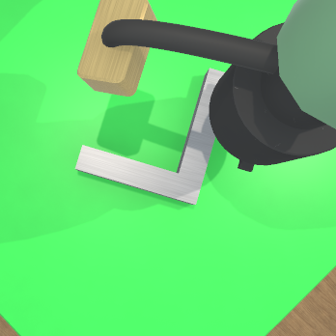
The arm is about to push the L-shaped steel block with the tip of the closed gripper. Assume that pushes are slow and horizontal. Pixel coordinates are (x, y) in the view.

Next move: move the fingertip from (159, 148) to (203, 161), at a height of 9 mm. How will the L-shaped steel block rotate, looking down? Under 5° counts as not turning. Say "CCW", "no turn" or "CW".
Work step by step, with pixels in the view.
In the view, it goes mostly right.
The center of mass is at (169, 151).
The push's line passes through the center of mass.
Pushing right, through the center of mass, slides it with almost no turn.
Answer: no turn
